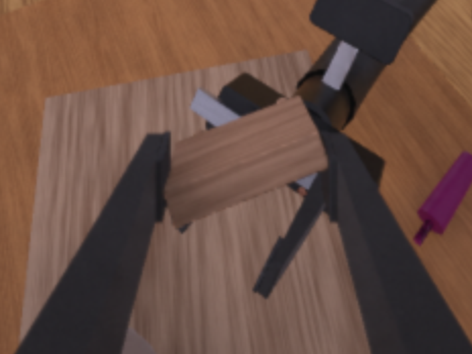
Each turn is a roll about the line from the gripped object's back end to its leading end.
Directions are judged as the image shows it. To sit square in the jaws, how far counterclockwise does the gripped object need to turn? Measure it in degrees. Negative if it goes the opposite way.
-20
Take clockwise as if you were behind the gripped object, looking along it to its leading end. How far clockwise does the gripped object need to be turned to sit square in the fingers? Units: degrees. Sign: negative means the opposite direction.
20
